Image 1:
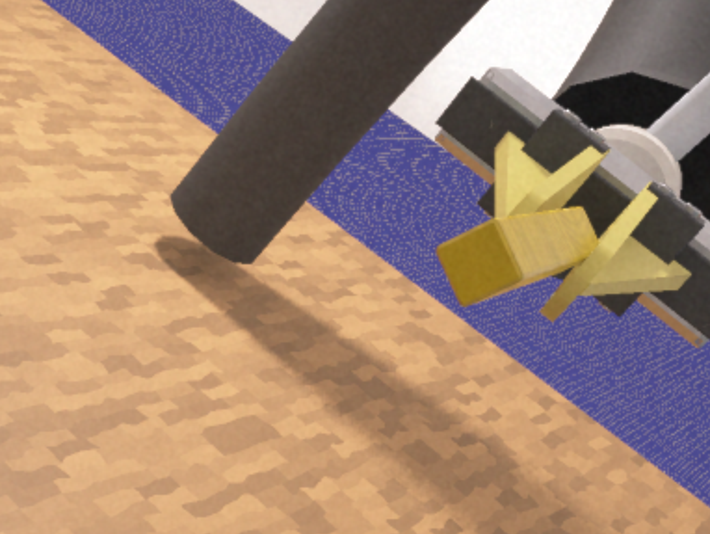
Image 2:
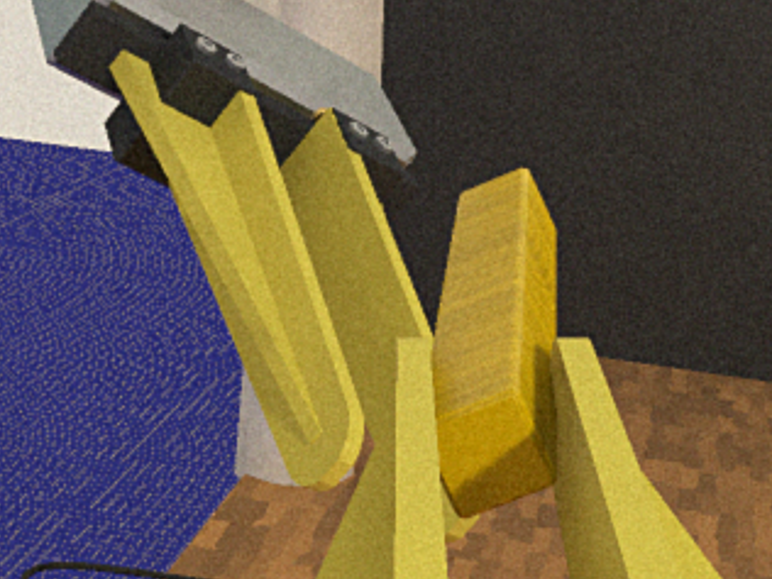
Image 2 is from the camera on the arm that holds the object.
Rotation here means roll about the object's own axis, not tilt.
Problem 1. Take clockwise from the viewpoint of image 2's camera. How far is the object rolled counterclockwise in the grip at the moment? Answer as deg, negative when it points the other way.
24.7

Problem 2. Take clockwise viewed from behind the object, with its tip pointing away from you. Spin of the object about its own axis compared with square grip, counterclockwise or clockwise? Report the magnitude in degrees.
24.7 deg counterclockwise
